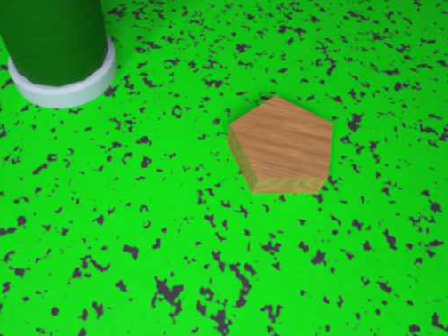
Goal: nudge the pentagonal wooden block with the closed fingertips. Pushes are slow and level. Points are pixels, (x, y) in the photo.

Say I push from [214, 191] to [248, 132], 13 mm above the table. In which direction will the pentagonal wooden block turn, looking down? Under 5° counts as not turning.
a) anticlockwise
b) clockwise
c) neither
b
